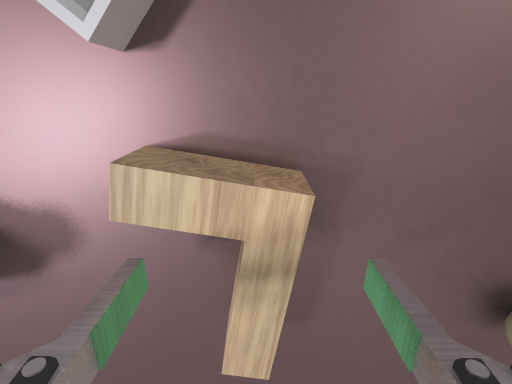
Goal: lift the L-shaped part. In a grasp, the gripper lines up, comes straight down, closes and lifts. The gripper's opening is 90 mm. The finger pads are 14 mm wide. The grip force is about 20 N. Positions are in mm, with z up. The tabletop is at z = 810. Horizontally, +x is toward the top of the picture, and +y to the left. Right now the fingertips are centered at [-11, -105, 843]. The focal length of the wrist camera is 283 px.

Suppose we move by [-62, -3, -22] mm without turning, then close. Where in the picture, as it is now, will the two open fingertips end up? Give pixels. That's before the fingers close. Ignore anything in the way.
[180, 343] and [342, 344]

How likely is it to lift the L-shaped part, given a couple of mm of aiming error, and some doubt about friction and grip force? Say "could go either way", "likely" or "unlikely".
could go either way

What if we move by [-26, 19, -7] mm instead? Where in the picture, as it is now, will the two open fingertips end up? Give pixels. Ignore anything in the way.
[118, 311] and [311, 312]

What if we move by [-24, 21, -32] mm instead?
[135, 274] and [300, 274]

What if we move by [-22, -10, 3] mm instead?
[173, 321] and [385, 322]

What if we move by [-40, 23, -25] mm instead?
[130, 308] and [296, 309]
